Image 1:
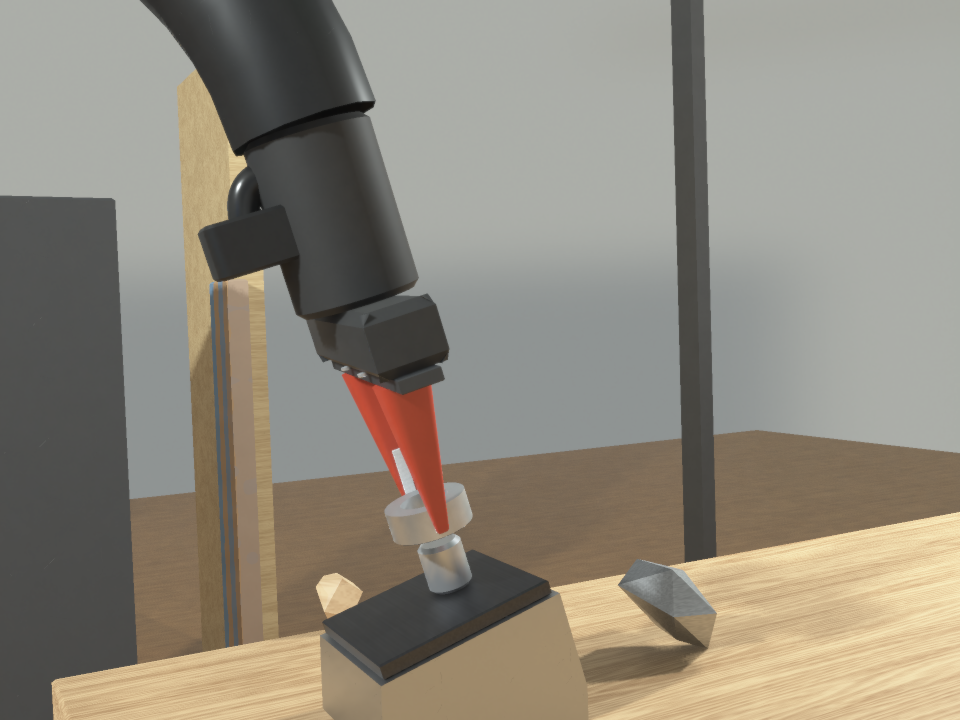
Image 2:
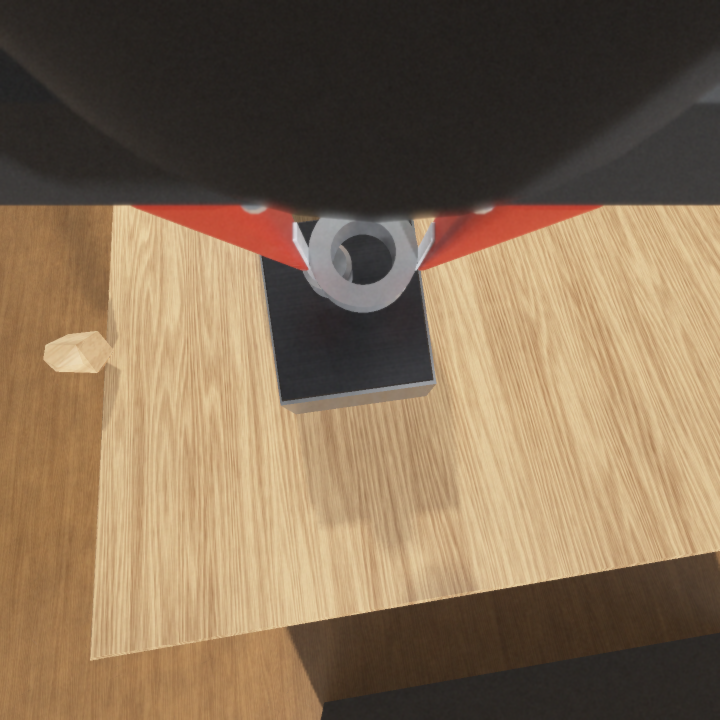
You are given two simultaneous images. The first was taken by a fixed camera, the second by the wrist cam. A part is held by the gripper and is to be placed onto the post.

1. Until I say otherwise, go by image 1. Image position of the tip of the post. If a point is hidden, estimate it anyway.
(437, 540)
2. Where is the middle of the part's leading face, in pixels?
(433, 527)
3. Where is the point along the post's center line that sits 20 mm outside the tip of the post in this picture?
(425, 501)
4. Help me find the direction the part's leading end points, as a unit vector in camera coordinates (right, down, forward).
[0.28, 0.94, 0.17]
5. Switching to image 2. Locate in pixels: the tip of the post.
(326, 263)
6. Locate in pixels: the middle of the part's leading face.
(362, 263)
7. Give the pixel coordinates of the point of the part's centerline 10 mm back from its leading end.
(363, 255)
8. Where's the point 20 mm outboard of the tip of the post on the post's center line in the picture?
(320, 247)
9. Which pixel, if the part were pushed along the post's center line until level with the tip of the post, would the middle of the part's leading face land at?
(362, 271)
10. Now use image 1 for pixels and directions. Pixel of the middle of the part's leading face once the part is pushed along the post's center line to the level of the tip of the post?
(440, 551)
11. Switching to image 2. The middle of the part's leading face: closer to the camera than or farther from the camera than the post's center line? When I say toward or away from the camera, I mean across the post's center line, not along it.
Closer
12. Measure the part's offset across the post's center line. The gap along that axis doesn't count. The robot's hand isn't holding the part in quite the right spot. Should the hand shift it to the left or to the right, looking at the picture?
It should shift it to the left.
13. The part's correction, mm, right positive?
-14.4 mm
